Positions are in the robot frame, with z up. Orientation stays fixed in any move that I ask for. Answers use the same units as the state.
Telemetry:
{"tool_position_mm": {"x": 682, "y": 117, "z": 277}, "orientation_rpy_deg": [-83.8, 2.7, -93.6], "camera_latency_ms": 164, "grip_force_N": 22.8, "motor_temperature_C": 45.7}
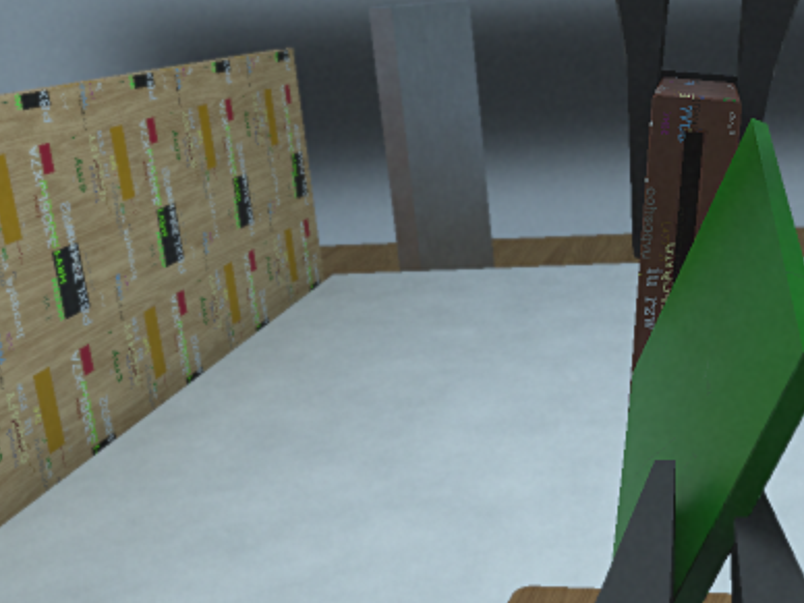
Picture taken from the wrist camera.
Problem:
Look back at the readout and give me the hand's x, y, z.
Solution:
{"x": 682, "y": 117, "z": 277}
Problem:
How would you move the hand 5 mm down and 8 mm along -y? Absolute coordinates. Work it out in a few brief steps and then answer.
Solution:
Now at {"x": 682, "y": 117, "z": 277}
Move by {"x": 0, "y": -8, "z": -5}
x: 682 + 0 = 682
y: 117 - 8 = 109
z: 277 - 5 = 272
So: {"x": 682, "y": 109, "z": 272}
